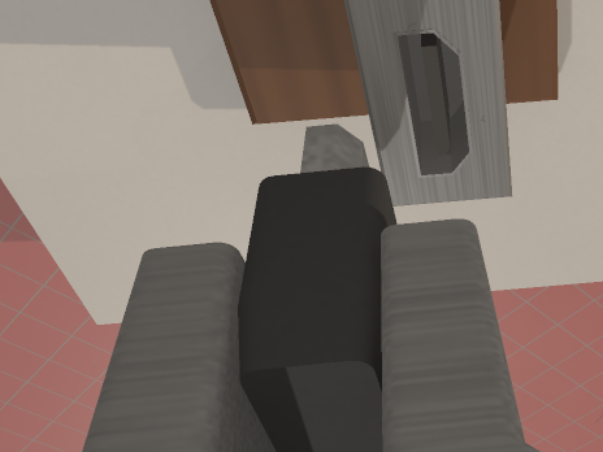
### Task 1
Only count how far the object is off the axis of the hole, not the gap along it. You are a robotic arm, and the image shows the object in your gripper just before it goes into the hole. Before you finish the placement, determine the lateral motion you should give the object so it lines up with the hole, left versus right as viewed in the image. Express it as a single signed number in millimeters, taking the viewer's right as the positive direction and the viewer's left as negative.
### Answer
+7.7 mm

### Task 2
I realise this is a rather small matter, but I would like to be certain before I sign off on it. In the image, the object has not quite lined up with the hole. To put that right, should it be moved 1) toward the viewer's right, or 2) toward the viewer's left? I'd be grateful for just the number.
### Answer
1

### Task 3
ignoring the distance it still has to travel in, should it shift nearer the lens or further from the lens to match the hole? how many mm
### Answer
nearer the lens, 6.4 mm
